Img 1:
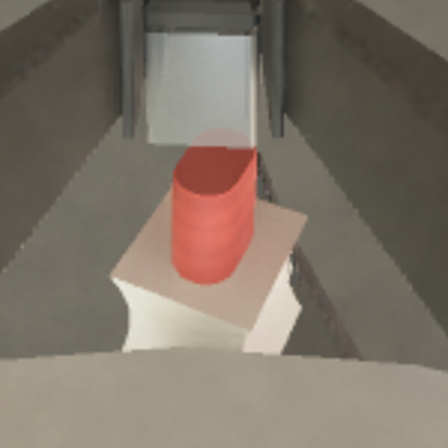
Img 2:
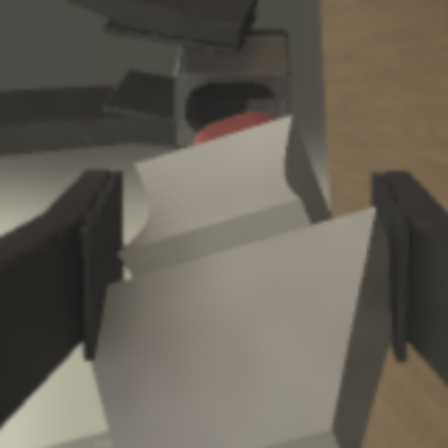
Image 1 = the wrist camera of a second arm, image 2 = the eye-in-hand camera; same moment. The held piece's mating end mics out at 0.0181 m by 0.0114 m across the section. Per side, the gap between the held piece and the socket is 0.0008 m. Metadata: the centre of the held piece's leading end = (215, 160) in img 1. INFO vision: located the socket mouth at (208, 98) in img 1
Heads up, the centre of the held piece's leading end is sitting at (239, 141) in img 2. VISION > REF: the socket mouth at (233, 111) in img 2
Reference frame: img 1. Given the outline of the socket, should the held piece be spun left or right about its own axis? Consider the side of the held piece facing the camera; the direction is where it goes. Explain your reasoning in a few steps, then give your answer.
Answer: Across its tip, its midline runs from (186, 150) to (245, 170)
Matched to the socket, that would run from (183, 157) to (248, 162)
So it's rolled about 20° left
So: right
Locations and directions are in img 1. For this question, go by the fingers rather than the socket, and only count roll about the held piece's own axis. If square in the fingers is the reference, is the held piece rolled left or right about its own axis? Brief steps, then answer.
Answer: Across its tip, its midline runs from (186, 150) to (245, 170)
Square in the fingers, that would run from (183, 157) to (248, 162)
So it's rolled about 20° left
So: left
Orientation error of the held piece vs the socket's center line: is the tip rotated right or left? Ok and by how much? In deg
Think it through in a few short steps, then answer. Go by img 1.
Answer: Tip at (215, 160)
30 mm back along its center line: (211, 294)
If it were straight, that would be at (217, 296)
The difference has a component of 6.4 px left
At about 5.6 px/mm, that's 6.4 / 5.6 = 1.1 mm
Its tail end leans asin(1.1 / 30) = 2° that way, so its tip points right
So: 2° right
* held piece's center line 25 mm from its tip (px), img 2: (239, 224)
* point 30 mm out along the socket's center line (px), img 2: (229, 195)
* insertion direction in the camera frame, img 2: [0.00, -0.42, 0.91]
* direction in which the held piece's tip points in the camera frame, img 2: [-0.01, -0.46, 0.89]
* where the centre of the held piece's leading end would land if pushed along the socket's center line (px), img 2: (240, 107)
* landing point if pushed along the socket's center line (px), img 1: (214, 93)
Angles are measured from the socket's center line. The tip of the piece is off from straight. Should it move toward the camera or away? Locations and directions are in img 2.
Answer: away
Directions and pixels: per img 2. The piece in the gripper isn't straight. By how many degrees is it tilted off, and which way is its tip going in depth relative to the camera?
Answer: 2°, tip toward the camera
